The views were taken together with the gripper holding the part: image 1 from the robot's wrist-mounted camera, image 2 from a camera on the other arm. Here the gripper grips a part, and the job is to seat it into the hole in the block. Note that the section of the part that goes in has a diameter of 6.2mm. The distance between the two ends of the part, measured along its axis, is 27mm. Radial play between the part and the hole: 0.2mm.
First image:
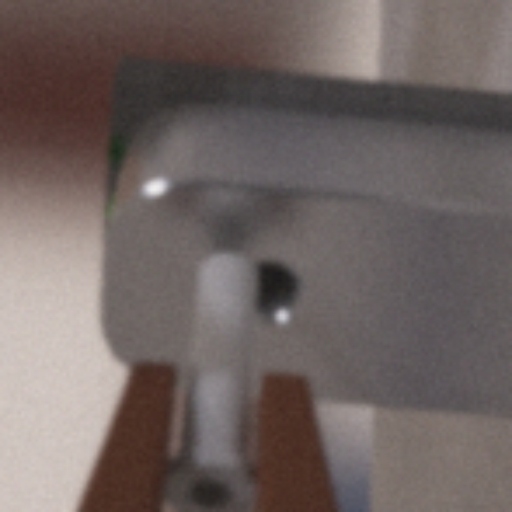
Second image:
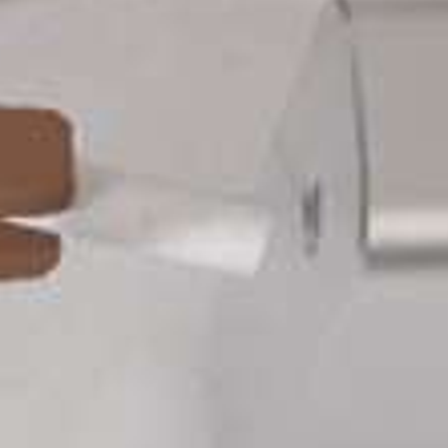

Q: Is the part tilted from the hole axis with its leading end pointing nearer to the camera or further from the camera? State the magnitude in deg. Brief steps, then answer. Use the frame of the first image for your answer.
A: If it were straight, the part would be seen about 29° from end-on
It's seen about 45° from end-on
Its rear end leans 45 - 29 = 16° further from the camera, so its leading end points nearer to the camera
Final answer: 16° nearer
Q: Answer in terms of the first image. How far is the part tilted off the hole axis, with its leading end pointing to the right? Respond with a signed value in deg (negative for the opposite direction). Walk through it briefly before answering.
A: Leading end at [228, 274]
20 mm back along its center line: [215, 426]
If it were straight, that would be at [221, 382]
The difference has a component of 4.6 px to the left
At about 10.87 px/mm, that's 4.6 / 10.87 = 0.4 mm
Its rear end leans asin(0.4 / 20) = 1° that way, so its leading end points to the right
Final answer: 1
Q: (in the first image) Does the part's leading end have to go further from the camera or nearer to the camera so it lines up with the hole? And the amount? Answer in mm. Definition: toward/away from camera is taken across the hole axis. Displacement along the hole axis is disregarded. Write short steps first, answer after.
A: The first image: leading end at [228, 274], hole at [269, 292]
The second image: leading end at [261, 241], hole at [311, 211]
Let g be the gap along the axis, d the offset away from the first image's camera, and s the offset to the right in the first image
s ≈ -4.4 mm
In the first image it looks -1.8 mm out along the axis: 0.5 g + 0.87 d + 0.03 s = -1.8
In the second image it looks 4.0 mm out along the axis: 0.98 g + 0.09 d + 0.17 s = 4.0
Solving: g = 5.3 mm, d = -5.0 mm
Final answer: 5.0 mm further
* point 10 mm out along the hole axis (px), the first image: [269, 341]
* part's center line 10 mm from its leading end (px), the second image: [141, 213]
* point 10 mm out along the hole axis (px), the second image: [191, 214]
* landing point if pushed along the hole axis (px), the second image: [327, 240]
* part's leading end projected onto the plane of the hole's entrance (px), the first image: [230, 250]
